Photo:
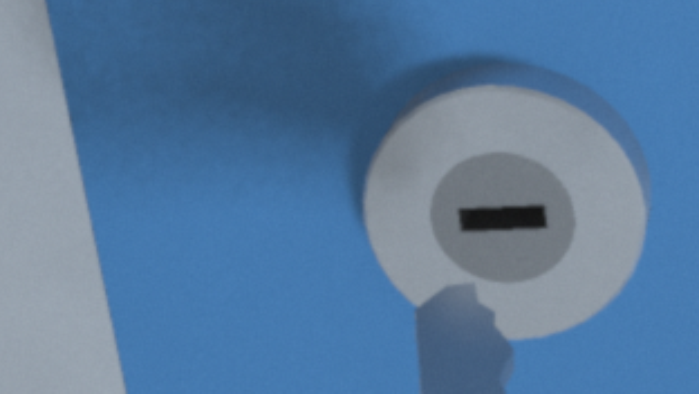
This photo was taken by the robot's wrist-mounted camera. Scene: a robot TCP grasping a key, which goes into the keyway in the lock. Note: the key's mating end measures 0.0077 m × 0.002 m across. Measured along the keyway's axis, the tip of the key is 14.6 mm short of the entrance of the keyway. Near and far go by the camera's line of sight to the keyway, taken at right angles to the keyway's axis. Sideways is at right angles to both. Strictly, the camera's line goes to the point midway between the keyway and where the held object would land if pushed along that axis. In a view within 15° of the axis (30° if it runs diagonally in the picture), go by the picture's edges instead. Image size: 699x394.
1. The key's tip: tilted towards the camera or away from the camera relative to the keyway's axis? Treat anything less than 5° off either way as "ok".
away
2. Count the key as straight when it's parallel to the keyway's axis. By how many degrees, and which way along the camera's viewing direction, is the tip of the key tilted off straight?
9° away from the camera
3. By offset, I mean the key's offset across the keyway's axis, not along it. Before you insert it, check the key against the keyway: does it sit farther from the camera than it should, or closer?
Closer
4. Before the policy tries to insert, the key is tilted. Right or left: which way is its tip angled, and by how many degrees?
Left, 16 degrees
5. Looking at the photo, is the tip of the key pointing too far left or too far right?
It's pointing too far left.
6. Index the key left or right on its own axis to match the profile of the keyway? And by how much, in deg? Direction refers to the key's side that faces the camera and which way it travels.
left, 6°
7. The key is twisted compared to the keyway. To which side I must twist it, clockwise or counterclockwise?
Counterclockwise
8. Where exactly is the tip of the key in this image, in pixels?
(460,294)
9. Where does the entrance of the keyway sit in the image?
(502,218)
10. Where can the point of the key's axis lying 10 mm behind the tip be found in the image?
(470,364)
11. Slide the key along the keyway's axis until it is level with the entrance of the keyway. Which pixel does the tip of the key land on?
(498,201)
